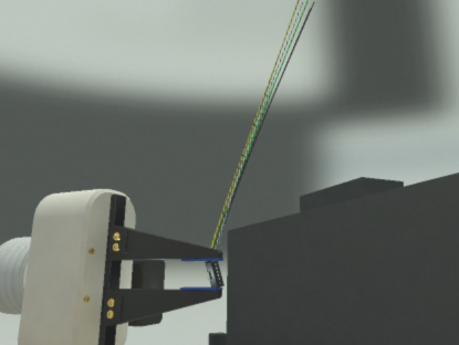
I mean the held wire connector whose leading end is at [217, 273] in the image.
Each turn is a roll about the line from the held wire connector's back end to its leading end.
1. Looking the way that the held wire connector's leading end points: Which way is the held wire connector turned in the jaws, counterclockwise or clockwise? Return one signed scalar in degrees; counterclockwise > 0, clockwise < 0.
-17

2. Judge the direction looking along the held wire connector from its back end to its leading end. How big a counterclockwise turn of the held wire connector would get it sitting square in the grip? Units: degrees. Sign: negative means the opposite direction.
+17
